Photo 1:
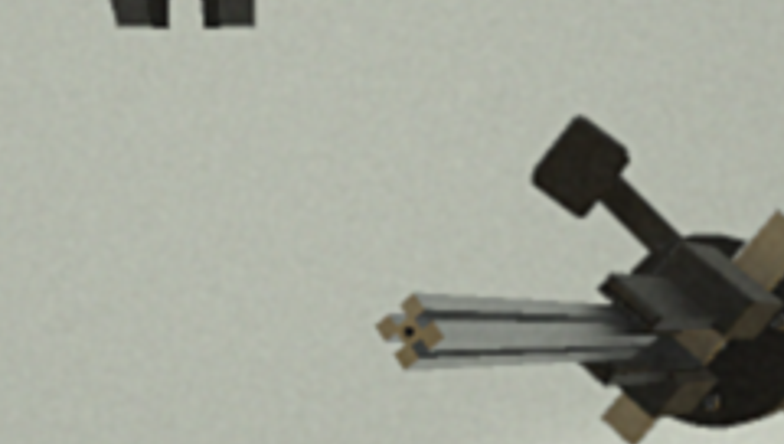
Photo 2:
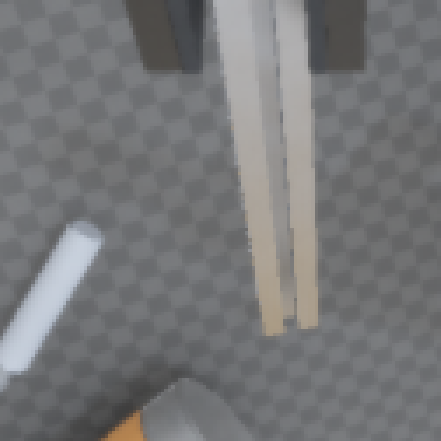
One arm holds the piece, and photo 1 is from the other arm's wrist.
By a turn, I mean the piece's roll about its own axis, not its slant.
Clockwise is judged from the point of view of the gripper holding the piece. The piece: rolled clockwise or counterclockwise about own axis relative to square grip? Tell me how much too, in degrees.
Counterclockwise, 11.7 degrees
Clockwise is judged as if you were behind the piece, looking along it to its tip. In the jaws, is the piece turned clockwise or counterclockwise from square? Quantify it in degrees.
Counterclockwise, 11.7 degrees
